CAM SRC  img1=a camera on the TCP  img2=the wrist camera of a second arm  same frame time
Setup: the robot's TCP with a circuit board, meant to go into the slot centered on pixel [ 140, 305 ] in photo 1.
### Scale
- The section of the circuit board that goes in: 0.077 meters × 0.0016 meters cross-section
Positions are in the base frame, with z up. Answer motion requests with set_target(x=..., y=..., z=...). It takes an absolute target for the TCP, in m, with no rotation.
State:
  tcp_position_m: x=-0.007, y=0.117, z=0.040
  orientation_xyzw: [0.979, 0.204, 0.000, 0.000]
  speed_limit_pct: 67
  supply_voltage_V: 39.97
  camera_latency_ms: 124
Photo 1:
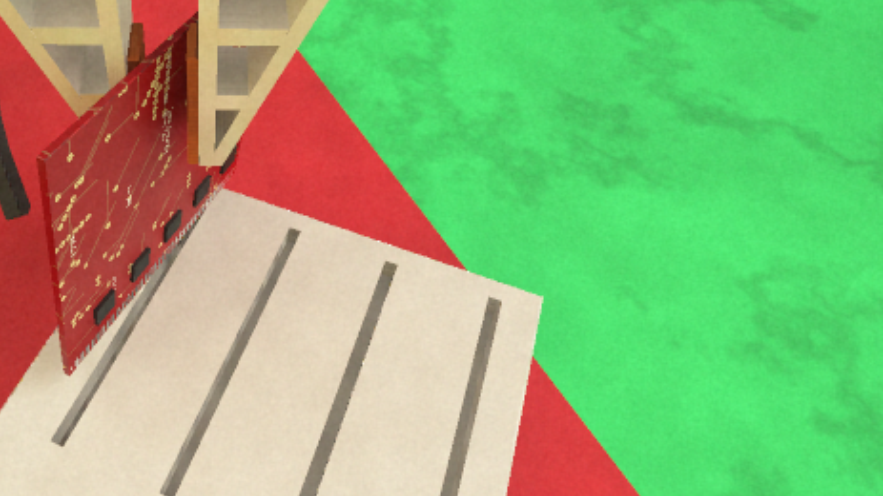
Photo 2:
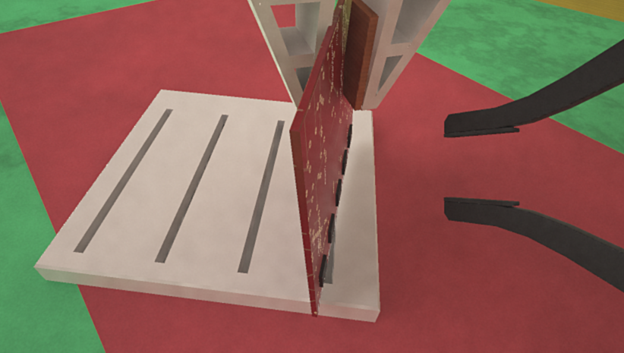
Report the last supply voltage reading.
39.97 V
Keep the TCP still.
set_target(x=-0.007, y=0.117, z=0.040)
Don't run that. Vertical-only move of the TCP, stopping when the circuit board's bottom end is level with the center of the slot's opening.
set_target(x=-0.007, y=0.117, z=0.037)
